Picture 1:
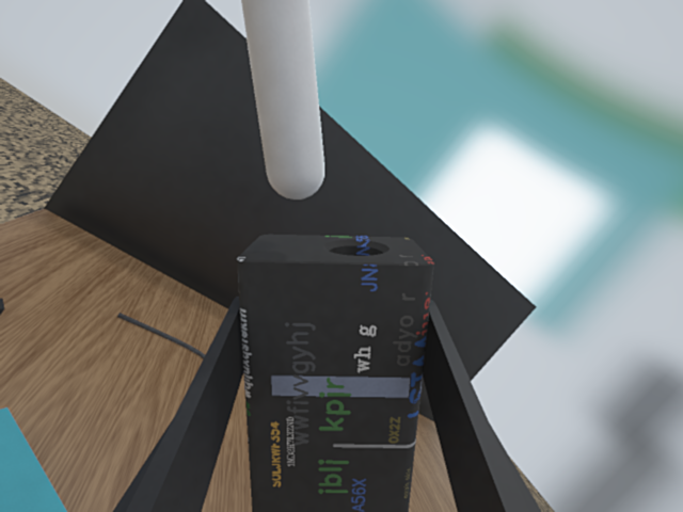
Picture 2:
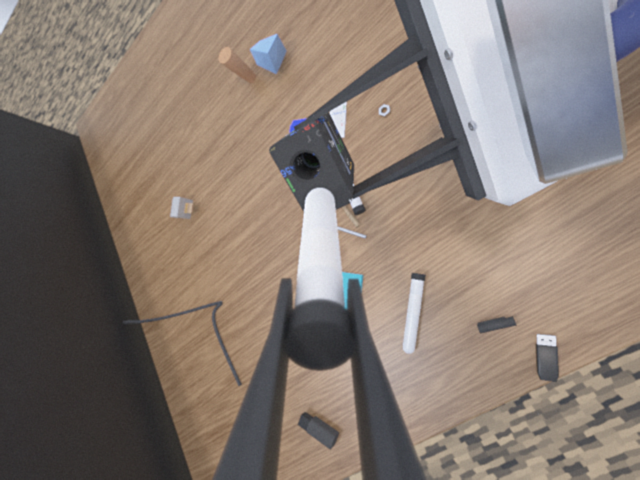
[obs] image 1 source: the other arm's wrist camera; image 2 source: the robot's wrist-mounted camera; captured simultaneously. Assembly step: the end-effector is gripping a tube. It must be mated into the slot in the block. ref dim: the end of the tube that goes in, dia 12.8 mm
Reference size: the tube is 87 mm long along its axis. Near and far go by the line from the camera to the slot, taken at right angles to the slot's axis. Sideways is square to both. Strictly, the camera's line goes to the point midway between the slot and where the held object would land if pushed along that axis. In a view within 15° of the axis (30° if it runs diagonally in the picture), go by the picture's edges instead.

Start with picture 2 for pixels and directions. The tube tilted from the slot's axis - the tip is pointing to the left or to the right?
Left

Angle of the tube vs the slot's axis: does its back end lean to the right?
Yes

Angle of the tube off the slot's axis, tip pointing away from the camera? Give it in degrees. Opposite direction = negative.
0

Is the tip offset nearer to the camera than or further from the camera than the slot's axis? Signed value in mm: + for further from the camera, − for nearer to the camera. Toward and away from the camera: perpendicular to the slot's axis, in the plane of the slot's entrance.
6.6

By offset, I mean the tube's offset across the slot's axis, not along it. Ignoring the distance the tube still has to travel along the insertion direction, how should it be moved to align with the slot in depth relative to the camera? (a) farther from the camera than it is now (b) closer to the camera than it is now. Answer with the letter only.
b
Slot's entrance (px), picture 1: [356, 247]
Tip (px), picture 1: [299, 198]
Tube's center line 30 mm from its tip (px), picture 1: [281, 47]
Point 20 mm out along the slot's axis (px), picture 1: [359, 161]
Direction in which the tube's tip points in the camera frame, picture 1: [0.08, 0.94, 0.33]
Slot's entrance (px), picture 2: [306, 166]
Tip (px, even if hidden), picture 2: [320, 197]
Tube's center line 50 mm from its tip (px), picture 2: [319, 255]
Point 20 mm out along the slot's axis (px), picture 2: [299, 177]
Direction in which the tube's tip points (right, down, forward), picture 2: [0.00, -0.49, 0.87]
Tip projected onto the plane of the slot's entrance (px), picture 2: [322, 189]
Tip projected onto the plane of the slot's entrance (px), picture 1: [299, 247]

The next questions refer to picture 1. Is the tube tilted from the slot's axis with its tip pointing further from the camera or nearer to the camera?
Further

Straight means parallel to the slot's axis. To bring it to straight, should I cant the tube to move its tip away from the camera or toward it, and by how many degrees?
Tip toward the camera, 4°
